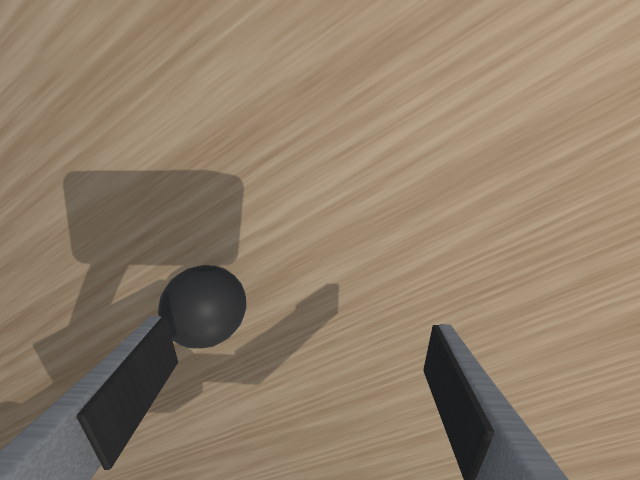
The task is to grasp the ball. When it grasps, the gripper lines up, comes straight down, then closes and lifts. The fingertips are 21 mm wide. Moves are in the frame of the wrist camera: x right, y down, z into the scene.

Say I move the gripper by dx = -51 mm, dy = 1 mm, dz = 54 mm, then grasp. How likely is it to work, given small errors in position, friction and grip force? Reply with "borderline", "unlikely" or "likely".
likely

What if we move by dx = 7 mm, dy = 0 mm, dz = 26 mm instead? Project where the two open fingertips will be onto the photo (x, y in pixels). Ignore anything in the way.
[218, 319] and [419, 325]

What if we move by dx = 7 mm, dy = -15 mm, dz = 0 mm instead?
[191, 299] and [446, 305]
